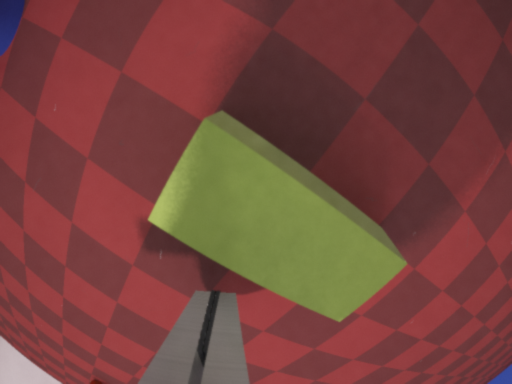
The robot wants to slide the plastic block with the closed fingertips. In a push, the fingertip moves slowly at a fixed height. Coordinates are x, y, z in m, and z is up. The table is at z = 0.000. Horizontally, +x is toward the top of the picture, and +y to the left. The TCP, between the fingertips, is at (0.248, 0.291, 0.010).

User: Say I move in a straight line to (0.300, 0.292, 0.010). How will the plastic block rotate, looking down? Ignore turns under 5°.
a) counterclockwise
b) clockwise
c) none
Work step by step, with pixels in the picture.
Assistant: The push goes from (217, 301) to (201, 198).
In the picture, it goes mostly up.
The center of mass is at (287, 227). Projected to the push's height, it's at (287, 222).
The push's line passes left of the center of mass.
Pushing up, left of the center of mass, turns it clockwise.
Answer: b

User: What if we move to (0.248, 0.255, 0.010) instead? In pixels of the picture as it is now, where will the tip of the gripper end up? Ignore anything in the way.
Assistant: (296, 303)

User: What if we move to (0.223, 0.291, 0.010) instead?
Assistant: (222, 331)

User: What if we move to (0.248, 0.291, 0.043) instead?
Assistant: (205, 363)
